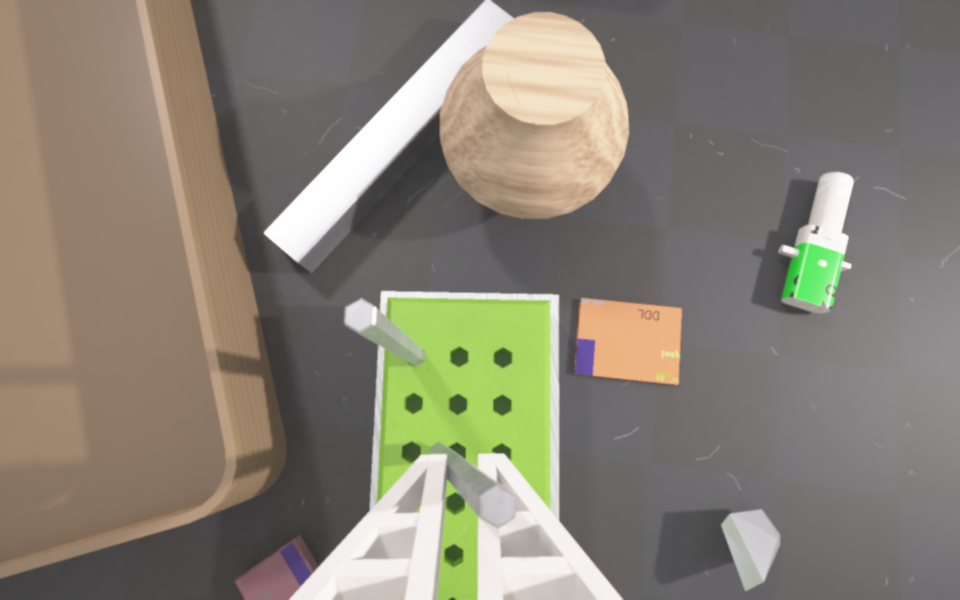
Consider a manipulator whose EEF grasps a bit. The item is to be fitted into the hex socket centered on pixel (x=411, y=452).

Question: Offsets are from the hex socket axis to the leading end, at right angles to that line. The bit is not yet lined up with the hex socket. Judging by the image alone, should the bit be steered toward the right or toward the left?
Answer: Toward the left

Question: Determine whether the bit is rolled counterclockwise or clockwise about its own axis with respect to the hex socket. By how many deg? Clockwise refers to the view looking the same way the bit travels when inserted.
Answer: 2 degrees counterclockwise

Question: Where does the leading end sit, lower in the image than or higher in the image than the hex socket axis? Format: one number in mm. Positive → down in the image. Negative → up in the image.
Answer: 0

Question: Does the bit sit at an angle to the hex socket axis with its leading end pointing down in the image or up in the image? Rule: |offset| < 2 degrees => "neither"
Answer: neither
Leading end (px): [438, 452]
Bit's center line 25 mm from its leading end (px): [450, 463]
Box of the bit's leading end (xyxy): [429, 442, 447, 462]
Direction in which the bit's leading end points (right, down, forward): [-0.17, 0.17, 0.97]
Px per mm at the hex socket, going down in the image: 4.2

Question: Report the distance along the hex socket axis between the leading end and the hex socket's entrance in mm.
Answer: Hard to tell when looking along the axis: roughly 0 to 13 mm. A side view would settle it.
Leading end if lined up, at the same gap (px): [409, 453]
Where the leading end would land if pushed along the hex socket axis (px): [439, 451]
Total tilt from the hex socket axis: 10 degrees
